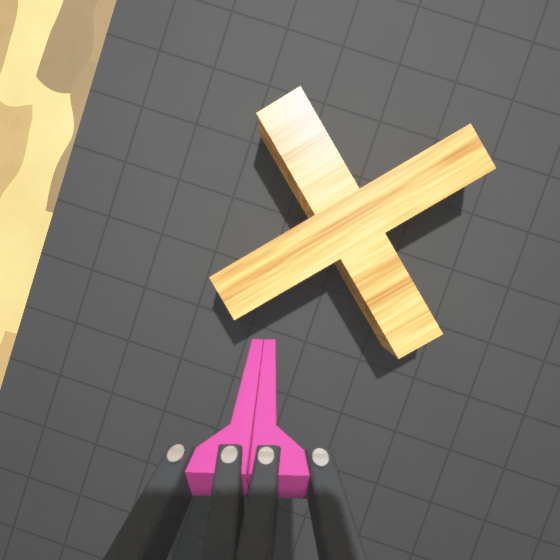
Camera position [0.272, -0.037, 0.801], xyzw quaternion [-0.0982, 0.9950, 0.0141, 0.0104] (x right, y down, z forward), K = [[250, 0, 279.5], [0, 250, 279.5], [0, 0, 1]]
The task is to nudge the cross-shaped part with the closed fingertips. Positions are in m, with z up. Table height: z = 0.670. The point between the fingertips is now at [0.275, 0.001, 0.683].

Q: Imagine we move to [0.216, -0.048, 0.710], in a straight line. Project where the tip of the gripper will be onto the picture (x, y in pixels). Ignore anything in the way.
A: [444, 272]

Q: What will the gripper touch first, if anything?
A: Nothing

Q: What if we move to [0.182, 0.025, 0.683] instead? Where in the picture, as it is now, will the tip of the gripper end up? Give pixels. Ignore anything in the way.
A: [446, 438]

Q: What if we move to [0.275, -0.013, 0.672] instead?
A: [271, 317]
